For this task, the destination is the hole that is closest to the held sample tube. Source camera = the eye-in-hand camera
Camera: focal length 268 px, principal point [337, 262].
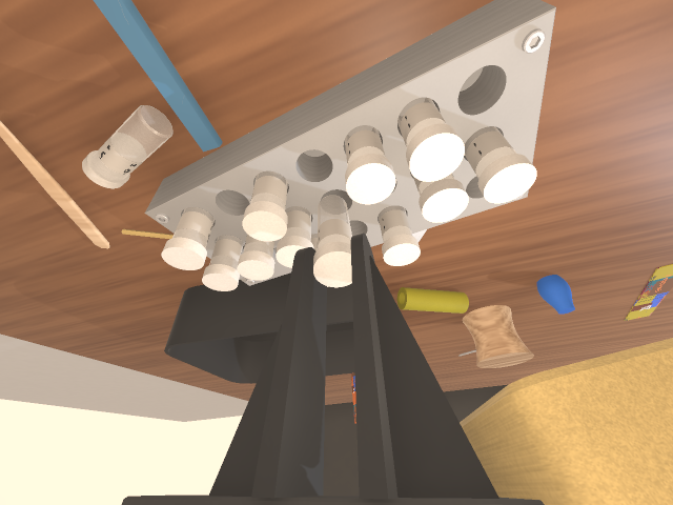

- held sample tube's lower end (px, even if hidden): [332, 207]
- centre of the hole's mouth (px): [336, 202]
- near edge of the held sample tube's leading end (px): [331, 195]
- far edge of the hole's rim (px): [336, 214]
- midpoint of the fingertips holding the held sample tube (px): [337, 249]
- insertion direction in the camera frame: [-0.05, -0.80, 0.59]
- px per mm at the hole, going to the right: 2.1
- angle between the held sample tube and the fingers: 10.3°
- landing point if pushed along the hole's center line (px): [332, 204]
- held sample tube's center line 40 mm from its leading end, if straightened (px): [336, 279]
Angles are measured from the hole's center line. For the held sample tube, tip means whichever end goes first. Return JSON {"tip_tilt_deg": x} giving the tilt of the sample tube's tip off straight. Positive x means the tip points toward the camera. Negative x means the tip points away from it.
{"tip_tilt_deg": -13.4}
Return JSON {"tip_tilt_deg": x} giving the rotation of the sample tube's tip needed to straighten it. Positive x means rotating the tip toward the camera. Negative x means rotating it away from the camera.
{"tip_tilt_deg": 13.4}
